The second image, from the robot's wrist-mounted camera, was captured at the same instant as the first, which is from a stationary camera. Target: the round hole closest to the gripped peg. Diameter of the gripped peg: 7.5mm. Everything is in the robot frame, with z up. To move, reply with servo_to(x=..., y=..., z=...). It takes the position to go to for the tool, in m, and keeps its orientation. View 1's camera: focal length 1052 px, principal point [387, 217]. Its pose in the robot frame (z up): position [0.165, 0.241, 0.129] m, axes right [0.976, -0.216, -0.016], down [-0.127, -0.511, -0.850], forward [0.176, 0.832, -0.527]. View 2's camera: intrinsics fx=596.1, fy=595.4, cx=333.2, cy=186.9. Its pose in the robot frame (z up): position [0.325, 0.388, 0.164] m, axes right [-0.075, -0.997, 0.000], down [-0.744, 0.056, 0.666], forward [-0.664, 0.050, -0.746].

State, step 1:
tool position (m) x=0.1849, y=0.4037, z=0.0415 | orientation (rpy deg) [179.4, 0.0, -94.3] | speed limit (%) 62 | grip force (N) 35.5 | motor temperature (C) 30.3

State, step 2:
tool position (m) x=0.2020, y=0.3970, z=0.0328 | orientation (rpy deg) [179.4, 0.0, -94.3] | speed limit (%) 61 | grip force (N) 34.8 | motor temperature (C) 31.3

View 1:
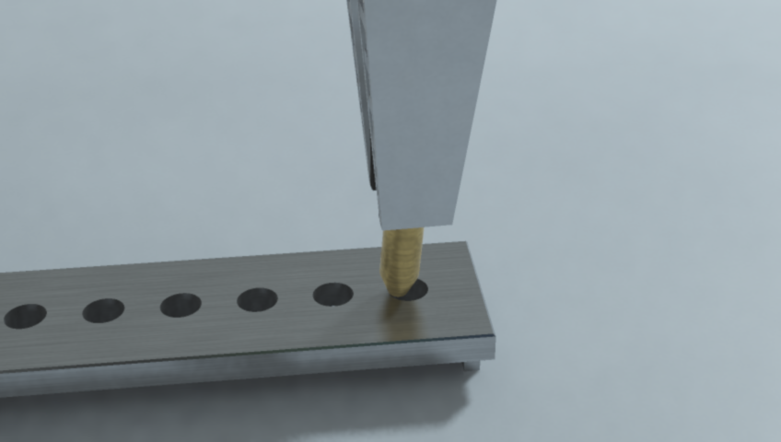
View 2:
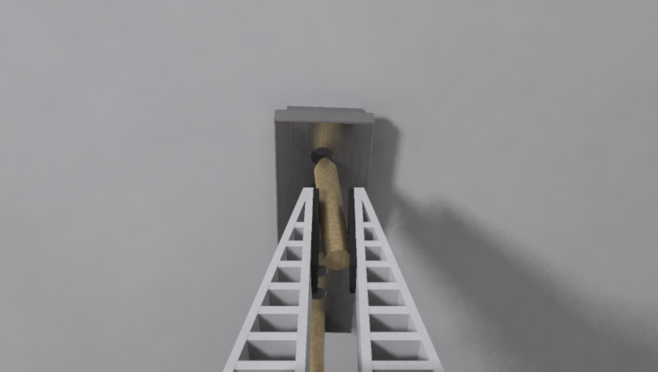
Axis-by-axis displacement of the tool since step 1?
x=0.0171, y=-0.0067, z=-0.0087
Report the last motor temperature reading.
31.3 C
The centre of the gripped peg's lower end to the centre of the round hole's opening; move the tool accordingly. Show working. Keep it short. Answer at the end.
Now at x=0.2020, y=0.3970, z=0.0328
Move by x=0.0022, y=0.0005, z=-0.0004
x: 0.2020 + 0.0022 = 0.2042
y: 0.3970 + 0.0005 = 0.3975
z: 0.0328 - 0.0004 = 0.0324
So: servo_to(x=0.2042, y=0.3975, z=0.0324)
